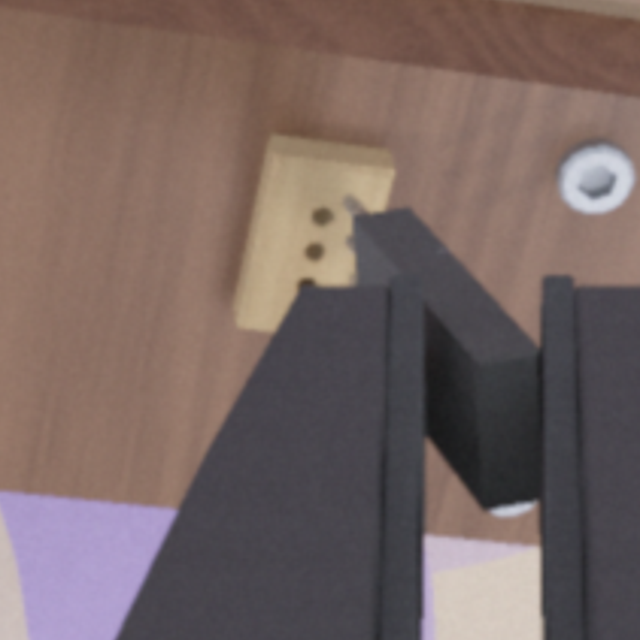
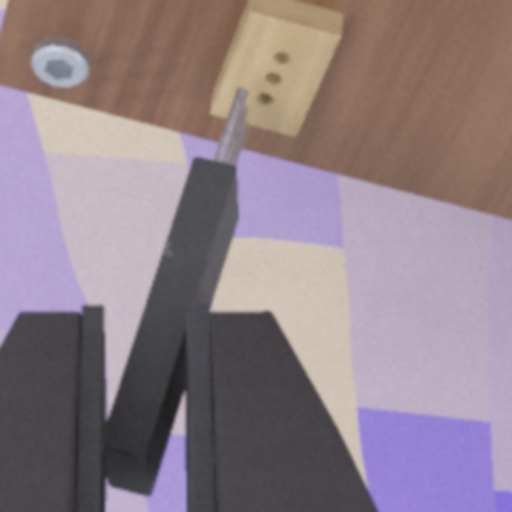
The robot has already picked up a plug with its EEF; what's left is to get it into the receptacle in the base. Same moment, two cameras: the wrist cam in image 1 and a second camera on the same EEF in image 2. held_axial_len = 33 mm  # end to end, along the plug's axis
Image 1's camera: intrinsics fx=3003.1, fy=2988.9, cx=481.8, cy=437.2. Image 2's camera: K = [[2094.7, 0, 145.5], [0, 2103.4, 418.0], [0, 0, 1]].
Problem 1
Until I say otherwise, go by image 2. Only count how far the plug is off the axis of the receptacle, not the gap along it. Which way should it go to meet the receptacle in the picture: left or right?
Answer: Right
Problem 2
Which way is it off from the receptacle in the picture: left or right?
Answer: Left
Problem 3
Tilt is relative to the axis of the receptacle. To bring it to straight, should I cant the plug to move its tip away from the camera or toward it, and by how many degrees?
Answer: Tip away from the camera, 13°
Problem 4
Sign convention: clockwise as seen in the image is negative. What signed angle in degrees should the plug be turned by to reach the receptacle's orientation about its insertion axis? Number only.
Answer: -14
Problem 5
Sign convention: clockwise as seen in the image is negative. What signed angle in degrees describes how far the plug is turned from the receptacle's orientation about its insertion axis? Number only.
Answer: 14
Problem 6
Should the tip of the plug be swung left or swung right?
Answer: It should be swung left.
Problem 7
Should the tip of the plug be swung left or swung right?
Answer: It should be swung left.
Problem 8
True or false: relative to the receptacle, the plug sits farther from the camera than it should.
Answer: True
